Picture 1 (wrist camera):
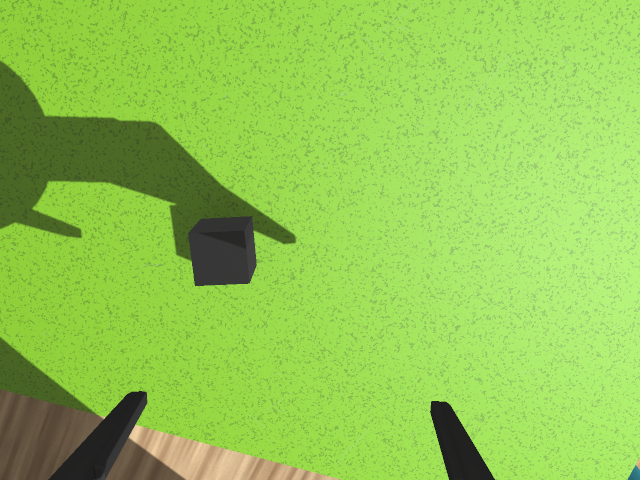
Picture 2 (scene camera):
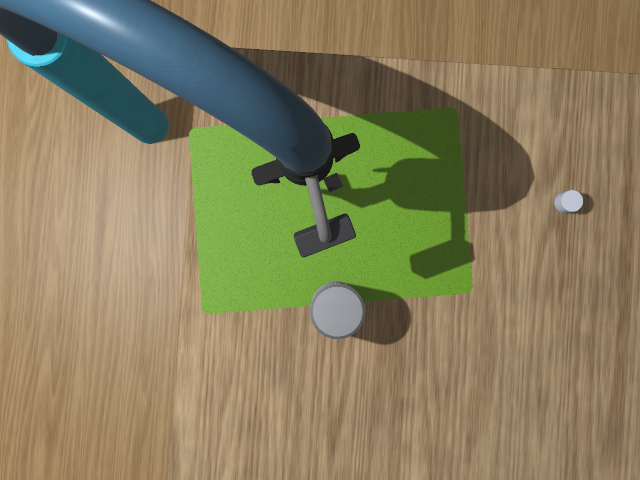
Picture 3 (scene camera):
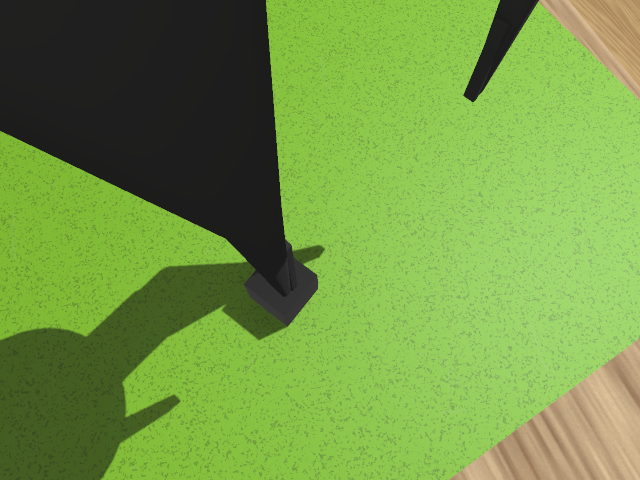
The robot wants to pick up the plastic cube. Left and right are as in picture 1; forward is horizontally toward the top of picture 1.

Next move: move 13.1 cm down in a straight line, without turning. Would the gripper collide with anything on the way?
Yes.
